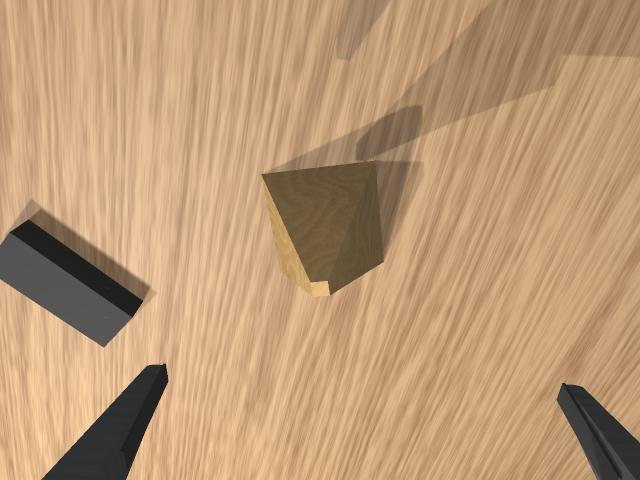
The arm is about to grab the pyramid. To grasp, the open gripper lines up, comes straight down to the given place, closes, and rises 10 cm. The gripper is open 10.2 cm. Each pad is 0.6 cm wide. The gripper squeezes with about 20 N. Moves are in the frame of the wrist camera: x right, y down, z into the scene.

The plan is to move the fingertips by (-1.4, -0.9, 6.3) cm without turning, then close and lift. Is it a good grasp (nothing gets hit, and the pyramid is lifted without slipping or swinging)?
No.
